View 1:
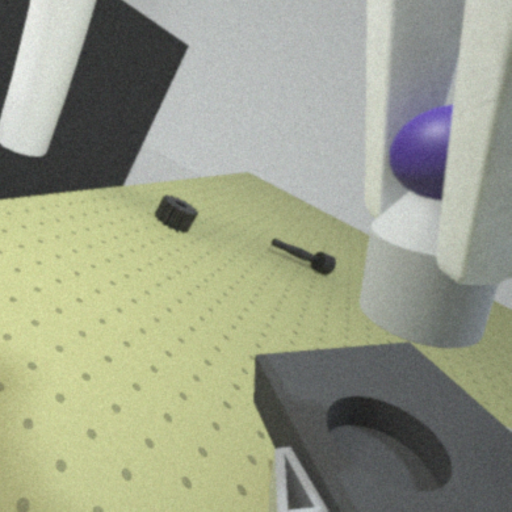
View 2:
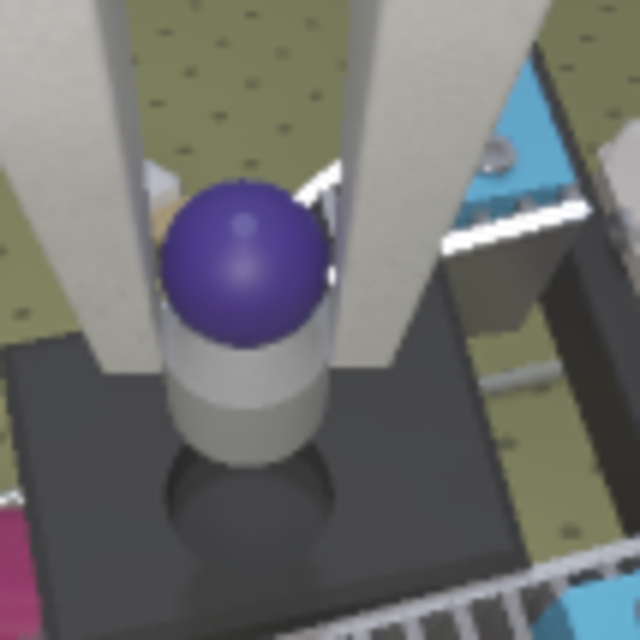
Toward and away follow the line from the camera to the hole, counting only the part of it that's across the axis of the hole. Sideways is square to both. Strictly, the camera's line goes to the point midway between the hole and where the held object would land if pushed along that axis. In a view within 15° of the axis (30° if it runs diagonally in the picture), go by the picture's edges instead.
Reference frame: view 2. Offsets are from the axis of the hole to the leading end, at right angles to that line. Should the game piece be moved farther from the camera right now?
No
